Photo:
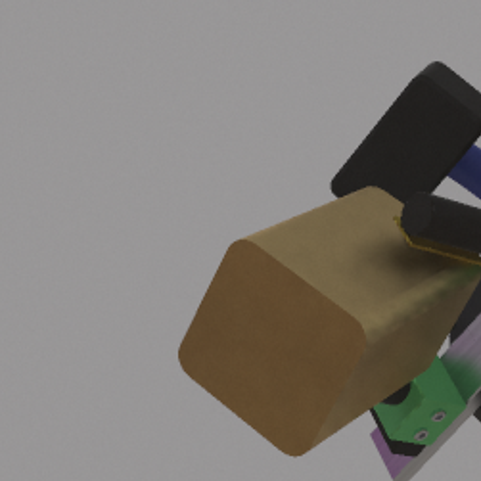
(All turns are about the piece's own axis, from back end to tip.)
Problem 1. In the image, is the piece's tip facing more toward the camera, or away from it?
Toward
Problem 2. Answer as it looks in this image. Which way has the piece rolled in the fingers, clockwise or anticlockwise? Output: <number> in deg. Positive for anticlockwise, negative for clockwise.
+10
